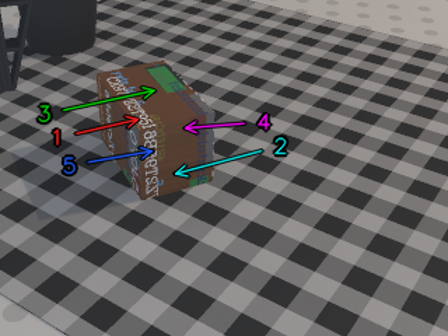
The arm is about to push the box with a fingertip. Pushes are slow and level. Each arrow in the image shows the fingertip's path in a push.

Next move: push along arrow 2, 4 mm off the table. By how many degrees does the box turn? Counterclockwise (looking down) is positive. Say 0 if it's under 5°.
-41
